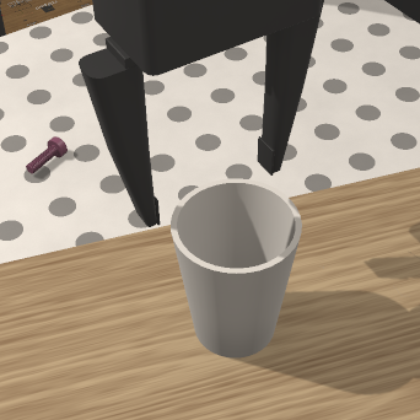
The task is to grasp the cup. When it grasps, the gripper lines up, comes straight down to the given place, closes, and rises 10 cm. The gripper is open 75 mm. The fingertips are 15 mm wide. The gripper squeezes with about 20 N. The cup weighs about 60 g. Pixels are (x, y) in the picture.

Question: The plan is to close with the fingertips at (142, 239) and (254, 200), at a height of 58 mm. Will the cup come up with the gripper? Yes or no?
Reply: No
